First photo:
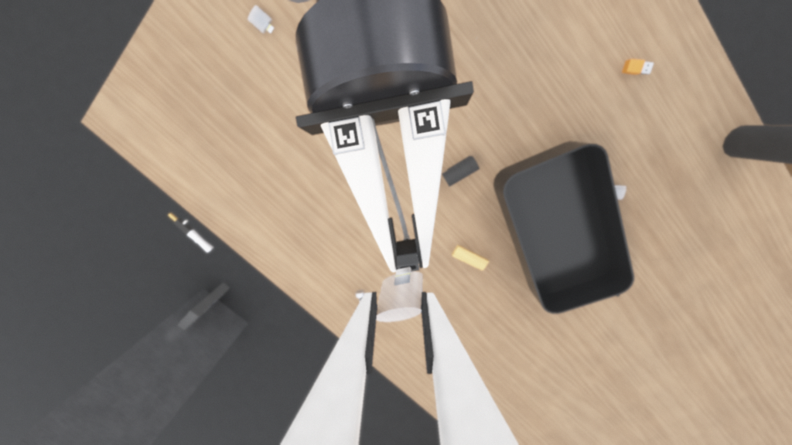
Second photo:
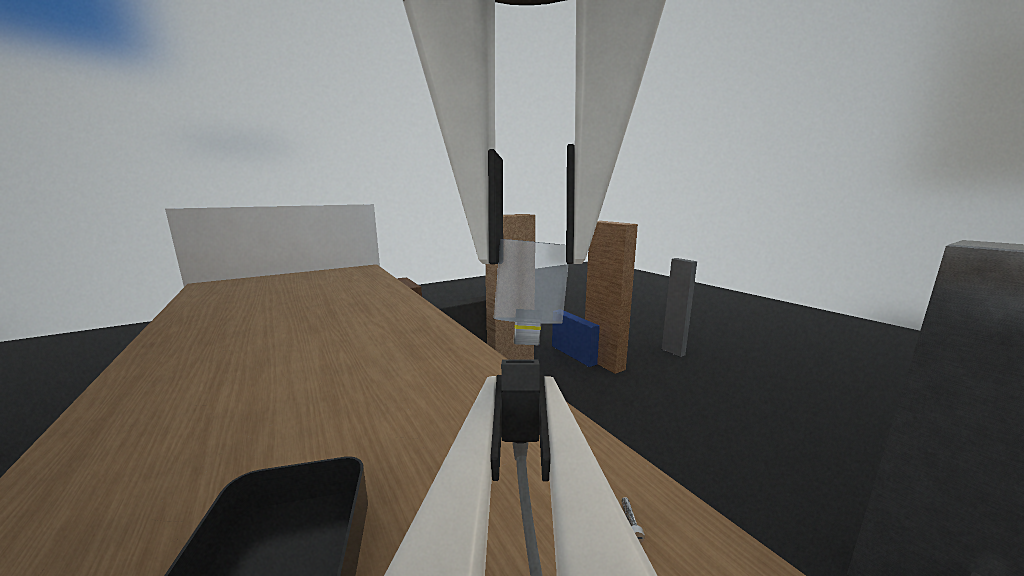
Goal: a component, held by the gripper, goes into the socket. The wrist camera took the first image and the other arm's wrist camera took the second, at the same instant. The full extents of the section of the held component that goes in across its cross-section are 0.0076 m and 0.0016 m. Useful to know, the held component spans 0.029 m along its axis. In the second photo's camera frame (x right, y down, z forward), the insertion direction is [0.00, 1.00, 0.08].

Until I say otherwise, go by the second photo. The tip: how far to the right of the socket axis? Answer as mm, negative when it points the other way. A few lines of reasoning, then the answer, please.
Tip at (526, 344), socket at (520, 361)
Gap along the axis ≈ 6.6 mm
Pushed straight in, it lands at (526, 366)
Its miss has a component of 5.9 px to the right
Scale that way ≈ 3.43 px/mm
Offset = 5.9 / 3.43 = 1.7 mm
So: 1.7

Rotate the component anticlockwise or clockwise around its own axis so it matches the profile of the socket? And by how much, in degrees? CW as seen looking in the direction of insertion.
Clockwise, 10°

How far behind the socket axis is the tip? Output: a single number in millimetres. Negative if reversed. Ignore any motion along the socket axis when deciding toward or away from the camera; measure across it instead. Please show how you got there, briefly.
The second photo: tip at (526, 344), socket at (520, 361)
The first photo: tip at (403, 269), socket at (408, 268)
Let g be the gap along the axis, d the offset away from the second photo's camera, and s the offset to the right in the second photo
s ≈ 1.7 mm
In the second photo it looks 5.0 mm out along the axis: 0.96 g + 0.28 d = 5.0
In the first photo it looks 0.5 mm out along the axis: 0.63 g + 0.77 d + 0.09 s = 0.5
Solving: g = 6.7 mm, d = -5.0 mm
So: -5.0

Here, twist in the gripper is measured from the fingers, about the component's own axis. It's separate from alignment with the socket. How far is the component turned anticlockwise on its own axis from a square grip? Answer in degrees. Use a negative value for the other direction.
20

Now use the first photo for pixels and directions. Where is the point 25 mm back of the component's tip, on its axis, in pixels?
(398, 307)

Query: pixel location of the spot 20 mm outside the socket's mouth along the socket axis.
(409, 295)

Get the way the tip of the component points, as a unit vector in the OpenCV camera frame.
[0.10, -0.49, 0.87]

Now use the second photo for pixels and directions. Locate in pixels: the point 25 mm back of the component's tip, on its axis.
(534, 256)

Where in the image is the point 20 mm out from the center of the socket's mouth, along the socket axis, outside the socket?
(520, 295)

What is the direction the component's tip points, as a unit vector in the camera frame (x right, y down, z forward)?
[-0.09, 0.99, 0.10]

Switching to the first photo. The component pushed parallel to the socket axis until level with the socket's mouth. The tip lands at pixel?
(403, 261)

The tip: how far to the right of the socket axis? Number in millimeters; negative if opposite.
-2.3

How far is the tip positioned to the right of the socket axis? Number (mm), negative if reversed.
-2.3
